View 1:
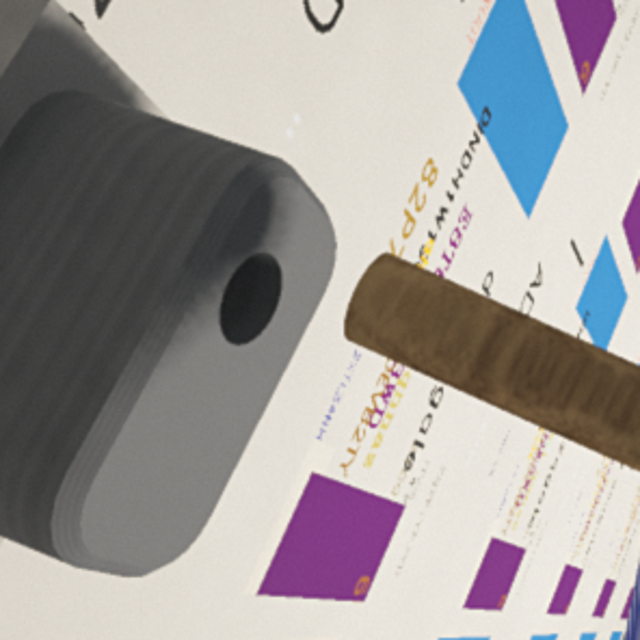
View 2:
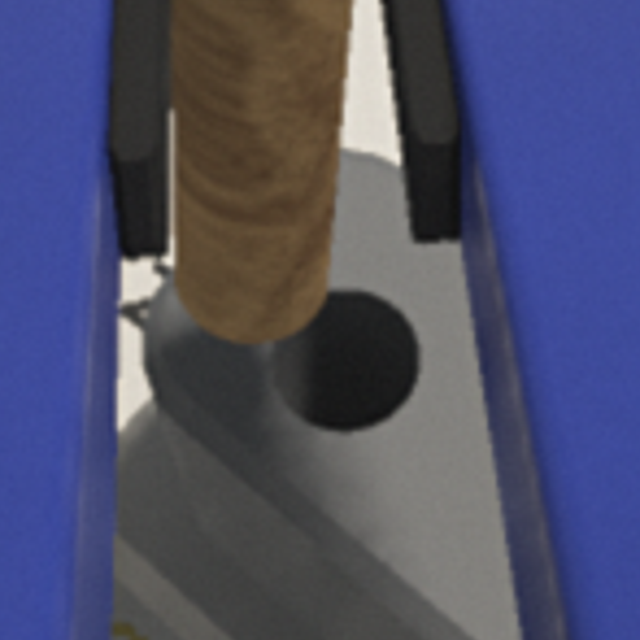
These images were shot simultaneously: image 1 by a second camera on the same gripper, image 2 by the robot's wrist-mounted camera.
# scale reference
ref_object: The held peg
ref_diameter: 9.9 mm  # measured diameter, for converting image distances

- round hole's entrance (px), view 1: [252, 299]
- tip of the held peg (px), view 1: [369, 296]
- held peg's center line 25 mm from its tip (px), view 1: [594, 398]
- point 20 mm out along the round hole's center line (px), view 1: [422, 361]
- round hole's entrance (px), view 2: [345, 358]
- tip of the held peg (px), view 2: [251, 272]
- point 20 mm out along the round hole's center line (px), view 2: [321, 217]
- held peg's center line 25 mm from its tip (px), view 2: [260, 31]
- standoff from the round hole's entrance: 13.3 mm
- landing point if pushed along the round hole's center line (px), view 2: [272, 362]
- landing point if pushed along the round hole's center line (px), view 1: [254, 255]
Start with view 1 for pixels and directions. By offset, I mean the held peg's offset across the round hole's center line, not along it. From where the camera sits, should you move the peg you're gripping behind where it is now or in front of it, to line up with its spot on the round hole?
Behind
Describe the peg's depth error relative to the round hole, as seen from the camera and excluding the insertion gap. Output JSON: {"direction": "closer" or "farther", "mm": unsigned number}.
{"direction": "closer", "mm": 2.5}
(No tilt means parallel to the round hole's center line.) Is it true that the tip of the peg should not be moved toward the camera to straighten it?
Yes
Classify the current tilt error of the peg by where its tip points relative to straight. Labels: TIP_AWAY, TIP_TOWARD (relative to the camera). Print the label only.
TIP_TOWARD
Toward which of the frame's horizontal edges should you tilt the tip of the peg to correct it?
Toward the bottom edge
